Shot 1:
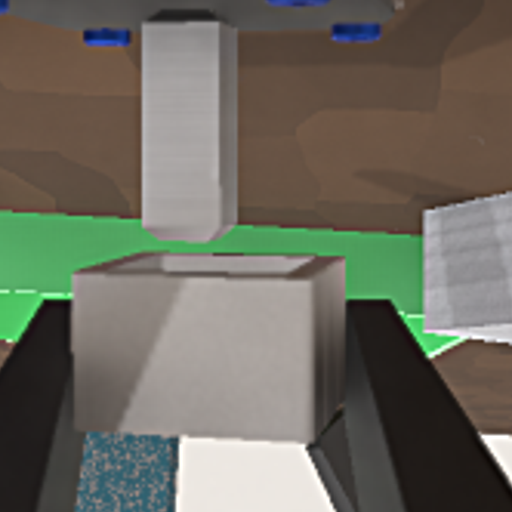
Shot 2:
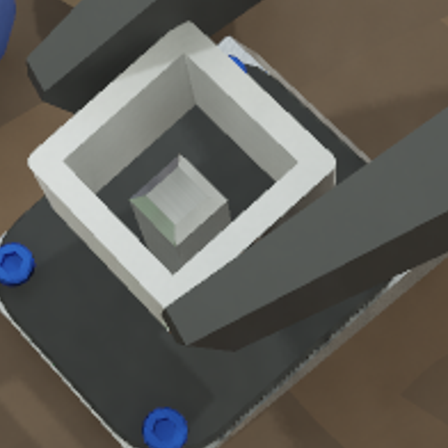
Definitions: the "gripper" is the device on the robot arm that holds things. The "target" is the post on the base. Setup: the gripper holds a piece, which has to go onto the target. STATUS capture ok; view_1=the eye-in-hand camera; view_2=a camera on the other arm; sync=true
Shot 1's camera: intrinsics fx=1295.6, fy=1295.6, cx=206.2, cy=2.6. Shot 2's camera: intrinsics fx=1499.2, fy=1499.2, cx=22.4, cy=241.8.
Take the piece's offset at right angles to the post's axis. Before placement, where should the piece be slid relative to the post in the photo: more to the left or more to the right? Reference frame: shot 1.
It should be slid more to the left.
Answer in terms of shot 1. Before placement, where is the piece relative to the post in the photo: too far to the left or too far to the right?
It's too far to the right.
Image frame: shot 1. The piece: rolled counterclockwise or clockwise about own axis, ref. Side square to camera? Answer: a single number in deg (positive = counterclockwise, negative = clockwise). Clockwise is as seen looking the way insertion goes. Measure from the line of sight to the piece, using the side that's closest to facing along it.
14
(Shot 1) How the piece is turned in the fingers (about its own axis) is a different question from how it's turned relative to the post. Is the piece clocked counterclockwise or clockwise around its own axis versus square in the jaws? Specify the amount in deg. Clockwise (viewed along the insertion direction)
14° counterclockwise
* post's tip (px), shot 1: [190, 239]
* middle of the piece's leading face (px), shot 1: [216, 263]
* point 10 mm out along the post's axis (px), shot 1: [190, 328]
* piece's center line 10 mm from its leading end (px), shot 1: [216, 352]
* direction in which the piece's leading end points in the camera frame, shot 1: [0.00, -0.99, 0.11]
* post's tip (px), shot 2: [176, 195]
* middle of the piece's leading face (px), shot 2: [191, 205]
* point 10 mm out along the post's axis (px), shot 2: [169, 169]
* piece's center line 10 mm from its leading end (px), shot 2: [183, 179]
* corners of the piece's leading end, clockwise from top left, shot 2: [48, 203], [197, 71], [339, 207], [184, 347]
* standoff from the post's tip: 2.6 mm
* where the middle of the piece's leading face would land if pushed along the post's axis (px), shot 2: [192, 212]
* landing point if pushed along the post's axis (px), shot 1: [216, 240]
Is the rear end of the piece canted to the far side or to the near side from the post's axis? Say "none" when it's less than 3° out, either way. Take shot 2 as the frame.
none
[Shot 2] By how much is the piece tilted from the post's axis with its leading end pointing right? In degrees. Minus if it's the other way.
0
